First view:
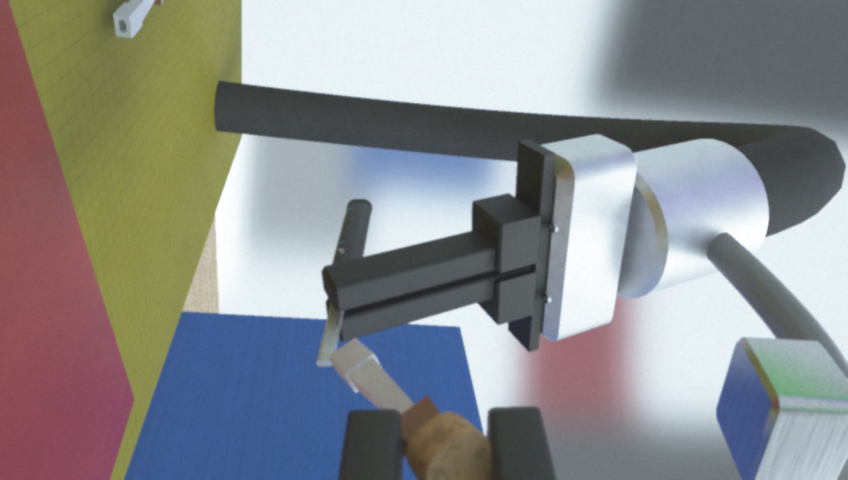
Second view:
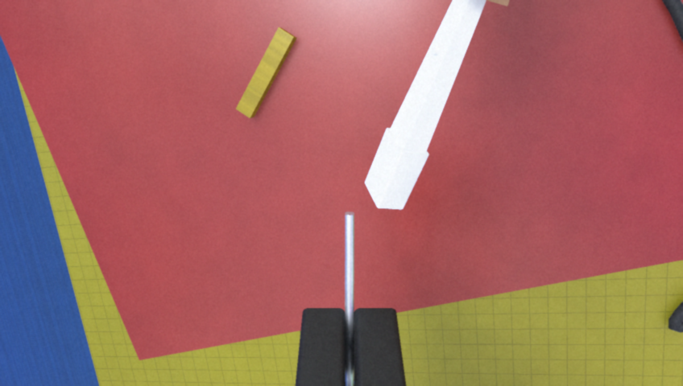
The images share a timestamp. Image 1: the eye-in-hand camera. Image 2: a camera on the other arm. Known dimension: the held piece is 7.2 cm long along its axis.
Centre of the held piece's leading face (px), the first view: (346, 355)
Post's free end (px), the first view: (324, 363)
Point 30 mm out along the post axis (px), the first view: (308, 435)
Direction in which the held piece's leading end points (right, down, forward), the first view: [-0.44, -0.14, 0.89]
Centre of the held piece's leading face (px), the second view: (383, 196)
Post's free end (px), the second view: (349, 213)
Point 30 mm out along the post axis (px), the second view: (349, 98)
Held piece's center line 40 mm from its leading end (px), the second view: (452, 39)
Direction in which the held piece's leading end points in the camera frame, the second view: [-0.29, 0.78, 0.55]
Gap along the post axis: 5.8 mm
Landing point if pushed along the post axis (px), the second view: (382, 219)
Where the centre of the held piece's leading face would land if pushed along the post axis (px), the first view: (348, 343)
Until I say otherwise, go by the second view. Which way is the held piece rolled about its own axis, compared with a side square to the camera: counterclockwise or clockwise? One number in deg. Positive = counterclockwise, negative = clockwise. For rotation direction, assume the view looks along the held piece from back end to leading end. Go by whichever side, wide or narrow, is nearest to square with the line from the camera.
34
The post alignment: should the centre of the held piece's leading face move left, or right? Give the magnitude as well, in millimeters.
Left, 8.5 mm
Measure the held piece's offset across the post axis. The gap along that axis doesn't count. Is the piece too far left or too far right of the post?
right
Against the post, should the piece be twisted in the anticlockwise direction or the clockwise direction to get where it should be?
clockwise
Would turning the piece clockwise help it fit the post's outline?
Yes.
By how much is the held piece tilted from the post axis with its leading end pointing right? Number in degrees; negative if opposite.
-18
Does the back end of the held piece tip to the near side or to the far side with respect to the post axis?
Near side
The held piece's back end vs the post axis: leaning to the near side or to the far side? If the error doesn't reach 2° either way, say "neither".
Near side
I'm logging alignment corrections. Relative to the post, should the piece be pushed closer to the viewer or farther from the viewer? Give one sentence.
It should be pushed farther from the viewer.
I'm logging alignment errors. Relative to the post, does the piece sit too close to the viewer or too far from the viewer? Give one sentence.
It sits too close to the viewer.
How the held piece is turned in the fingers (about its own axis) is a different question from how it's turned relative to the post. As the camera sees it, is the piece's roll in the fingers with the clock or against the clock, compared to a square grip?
against the clock
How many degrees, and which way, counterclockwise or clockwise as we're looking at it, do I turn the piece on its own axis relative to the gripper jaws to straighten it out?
26 degrees clockwise
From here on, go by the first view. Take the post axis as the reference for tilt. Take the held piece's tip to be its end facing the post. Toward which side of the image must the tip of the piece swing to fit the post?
Right
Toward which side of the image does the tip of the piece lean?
Left
